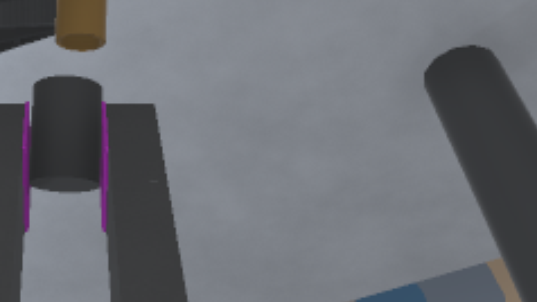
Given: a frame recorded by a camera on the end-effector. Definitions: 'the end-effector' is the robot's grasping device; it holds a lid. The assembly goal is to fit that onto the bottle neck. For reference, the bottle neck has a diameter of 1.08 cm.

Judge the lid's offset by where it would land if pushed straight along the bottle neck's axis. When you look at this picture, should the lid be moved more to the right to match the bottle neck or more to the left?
right
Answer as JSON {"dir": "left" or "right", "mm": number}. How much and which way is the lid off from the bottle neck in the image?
{"dir": "left", "mm": 2.2}
